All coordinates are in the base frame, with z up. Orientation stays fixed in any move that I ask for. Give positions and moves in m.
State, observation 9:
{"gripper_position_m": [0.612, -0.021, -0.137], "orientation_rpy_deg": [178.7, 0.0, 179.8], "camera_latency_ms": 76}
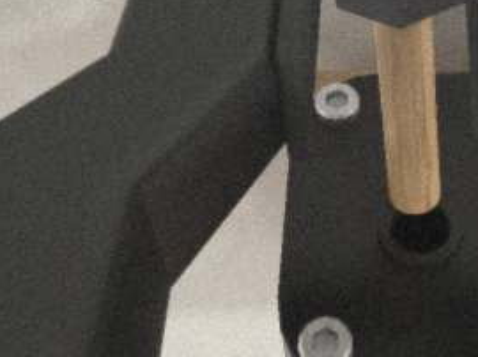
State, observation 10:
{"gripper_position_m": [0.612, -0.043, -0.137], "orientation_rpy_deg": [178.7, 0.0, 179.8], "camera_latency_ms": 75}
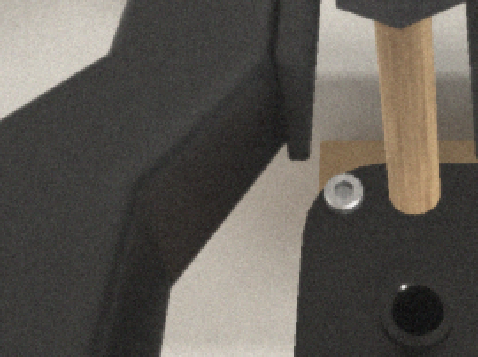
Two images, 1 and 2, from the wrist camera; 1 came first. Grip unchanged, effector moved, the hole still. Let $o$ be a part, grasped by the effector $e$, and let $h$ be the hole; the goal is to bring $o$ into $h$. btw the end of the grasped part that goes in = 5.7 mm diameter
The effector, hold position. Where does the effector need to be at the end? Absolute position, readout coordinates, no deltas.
[0.612, -0.043, -0.137]
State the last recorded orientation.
[178.7, 0.0, 179.8]
